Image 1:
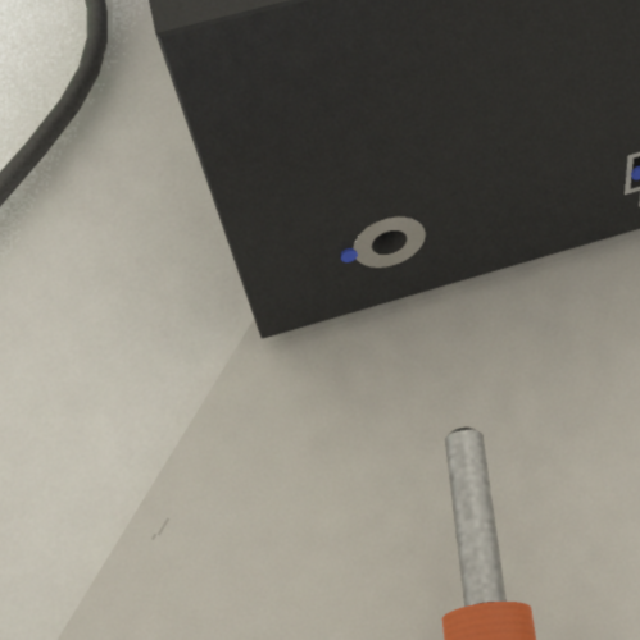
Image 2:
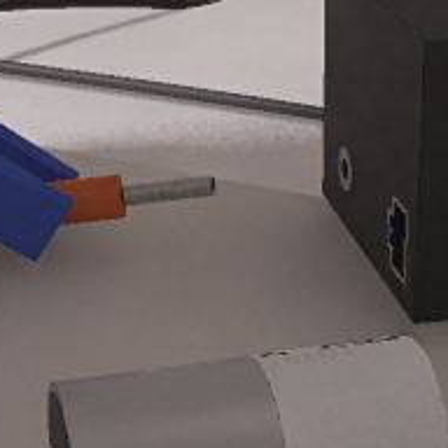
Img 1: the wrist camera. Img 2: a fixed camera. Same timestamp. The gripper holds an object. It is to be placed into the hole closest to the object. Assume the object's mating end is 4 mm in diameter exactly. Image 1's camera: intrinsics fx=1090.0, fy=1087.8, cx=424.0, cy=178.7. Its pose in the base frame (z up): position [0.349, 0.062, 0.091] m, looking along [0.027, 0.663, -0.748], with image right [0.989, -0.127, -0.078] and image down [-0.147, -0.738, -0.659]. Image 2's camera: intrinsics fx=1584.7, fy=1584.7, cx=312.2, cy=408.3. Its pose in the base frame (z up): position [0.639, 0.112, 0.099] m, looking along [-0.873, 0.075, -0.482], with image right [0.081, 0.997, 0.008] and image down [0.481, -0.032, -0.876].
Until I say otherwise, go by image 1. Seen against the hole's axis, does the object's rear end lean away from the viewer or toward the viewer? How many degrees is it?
5° away
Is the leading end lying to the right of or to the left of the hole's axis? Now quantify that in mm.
0.5 mm right
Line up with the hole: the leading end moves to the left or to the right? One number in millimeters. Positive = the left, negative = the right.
0.5
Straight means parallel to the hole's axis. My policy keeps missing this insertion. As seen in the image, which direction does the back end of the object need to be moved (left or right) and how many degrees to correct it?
Right, 12 degrees
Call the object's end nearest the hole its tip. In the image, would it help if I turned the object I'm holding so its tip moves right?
No
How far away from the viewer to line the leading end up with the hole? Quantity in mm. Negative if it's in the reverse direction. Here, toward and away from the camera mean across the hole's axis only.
-0.9
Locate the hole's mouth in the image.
(389, 242)
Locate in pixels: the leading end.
(463, 432)
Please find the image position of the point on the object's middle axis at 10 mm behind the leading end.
(475, 529)
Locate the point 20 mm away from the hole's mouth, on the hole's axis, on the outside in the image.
(439, 382)
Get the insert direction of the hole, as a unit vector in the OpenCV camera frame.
[-0.29, -0.70, 0.65]
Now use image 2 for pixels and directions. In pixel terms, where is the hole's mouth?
(345, 169)
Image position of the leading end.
(215, 185)
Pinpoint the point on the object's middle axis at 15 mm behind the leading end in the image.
(137, 194)
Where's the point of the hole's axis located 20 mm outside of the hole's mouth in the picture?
(244, 177)
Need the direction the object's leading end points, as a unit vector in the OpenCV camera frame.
[0.99, -0.12, -0.01]
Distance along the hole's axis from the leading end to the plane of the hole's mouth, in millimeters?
26.0 mm
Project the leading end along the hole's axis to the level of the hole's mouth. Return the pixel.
(345, 174)
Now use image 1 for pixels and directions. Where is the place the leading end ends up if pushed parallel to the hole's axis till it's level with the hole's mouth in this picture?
(395, 245)
